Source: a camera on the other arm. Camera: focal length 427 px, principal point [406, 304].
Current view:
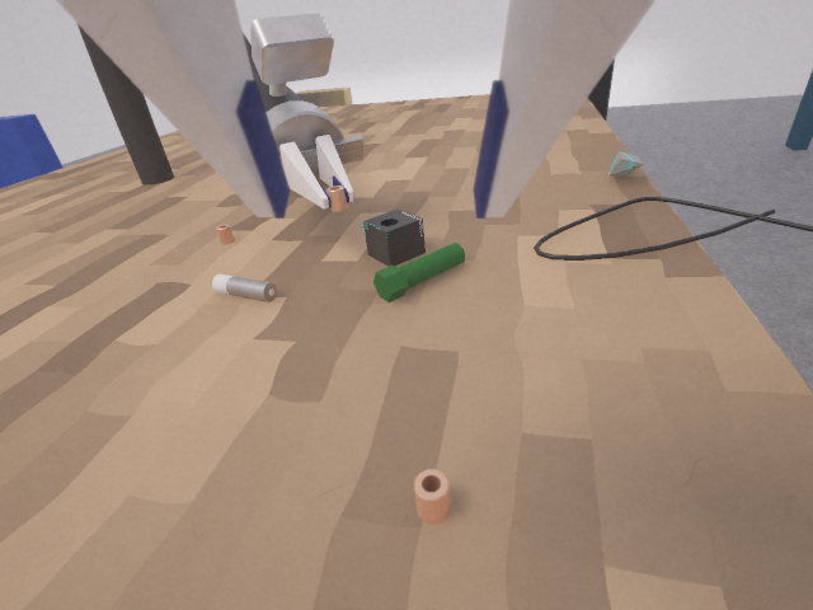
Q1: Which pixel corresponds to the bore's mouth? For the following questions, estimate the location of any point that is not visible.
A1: [389, 222]
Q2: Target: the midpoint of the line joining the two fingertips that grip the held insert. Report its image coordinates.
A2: [338, 200]
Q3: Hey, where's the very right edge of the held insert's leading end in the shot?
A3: [347, 207]
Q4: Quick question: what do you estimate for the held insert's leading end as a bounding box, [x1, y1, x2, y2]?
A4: [331, 205, 347, 211]
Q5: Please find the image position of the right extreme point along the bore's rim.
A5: [398, 221]
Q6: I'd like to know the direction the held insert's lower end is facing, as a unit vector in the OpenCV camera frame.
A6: [0.14, 0.84, 0.52]
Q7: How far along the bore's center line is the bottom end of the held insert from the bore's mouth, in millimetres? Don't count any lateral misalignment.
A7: 15.8 mm
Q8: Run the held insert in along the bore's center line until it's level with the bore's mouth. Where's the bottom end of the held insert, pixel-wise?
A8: [343, 228]
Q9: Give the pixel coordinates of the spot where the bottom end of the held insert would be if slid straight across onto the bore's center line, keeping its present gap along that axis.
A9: [386, 202]
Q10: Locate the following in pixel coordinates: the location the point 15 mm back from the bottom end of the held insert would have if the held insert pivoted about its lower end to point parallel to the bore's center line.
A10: [336, 189]
